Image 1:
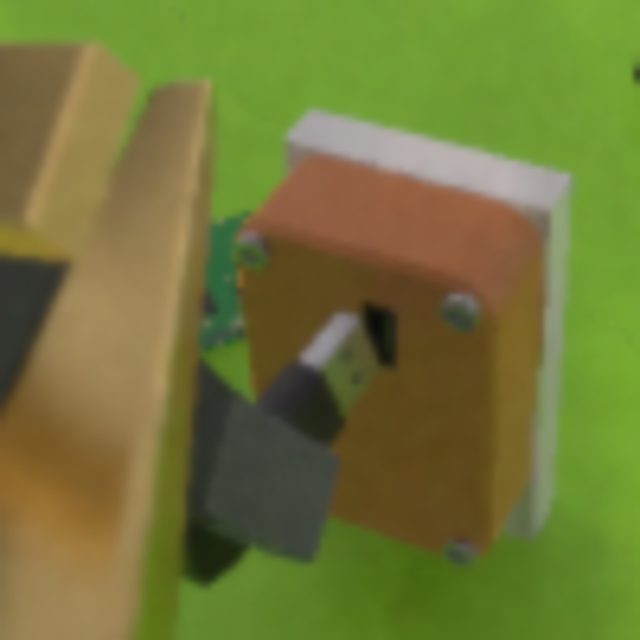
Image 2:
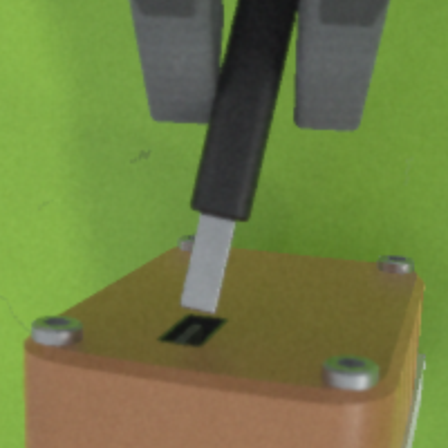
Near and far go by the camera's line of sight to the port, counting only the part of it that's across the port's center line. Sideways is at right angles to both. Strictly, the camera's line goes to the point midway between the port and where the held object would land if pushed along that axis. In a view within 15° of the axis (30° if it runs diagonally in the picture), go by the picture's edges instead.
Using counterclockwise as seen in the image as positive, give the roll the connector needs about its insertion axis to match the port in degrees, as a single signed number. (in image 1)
-13

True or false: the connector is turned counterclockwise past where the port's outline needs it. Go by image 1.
True

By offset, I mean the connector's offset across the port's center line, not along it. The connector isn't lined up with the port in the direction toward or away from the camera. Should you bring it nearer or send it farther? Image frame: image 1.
Farther

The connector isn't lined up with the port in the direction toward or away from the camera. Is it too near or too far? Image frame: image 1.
Too near

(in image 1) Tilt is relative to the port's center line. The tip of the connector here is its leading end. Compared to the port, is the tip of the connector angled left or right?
Right.

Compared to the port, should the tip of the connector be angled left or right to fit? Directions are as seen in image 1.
Left.

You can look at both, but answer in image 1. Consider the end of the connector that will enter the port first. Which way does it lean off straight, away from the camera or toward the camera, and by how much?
Toward the camera, 12°

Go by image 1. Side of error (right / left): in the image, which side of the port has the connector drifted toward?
Left

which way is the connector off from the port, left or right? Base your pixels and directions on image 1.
left

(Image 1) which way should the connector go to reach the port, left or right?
right
